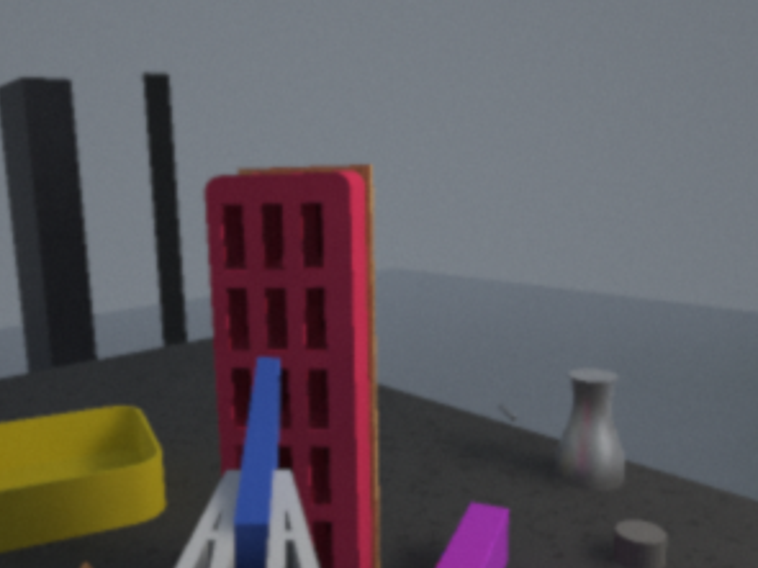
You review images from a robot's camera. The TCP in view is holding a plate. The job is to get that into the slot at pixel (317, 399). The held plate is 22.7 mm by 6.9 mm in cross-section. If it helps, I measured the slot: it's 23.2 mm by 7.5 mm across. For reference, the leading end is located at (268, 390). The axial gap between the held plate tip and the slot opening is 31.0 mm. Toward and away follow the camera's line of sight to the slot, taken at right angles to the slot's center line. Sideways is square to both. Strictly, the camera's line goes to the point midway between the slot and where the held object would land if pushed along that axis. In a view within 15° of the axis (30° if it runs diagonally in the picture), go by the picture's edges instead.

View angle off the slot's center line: 20.5 deg
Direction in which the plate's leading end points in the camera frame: [-0.04, -0.27, 0.96]
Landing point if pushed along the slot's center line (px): (286, 364)
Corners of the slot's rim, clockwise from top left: (306, 368), (327, 369), (328, 430), (308, 429)
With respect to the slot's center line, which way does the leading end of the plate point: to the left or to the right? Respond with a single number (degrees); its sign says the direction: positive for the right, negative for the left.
-11.3
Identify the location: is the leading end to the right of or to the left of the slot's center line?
Left
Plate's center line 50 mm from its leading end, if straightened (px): (226, 451)
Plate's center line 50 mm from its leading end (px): (261, 467)
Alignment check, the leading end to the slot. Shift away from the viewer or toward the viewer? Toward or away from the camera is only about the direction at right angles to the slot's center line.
Away
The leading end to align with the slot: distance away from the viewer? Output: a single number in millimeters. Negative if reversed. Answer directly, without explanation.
+5.9
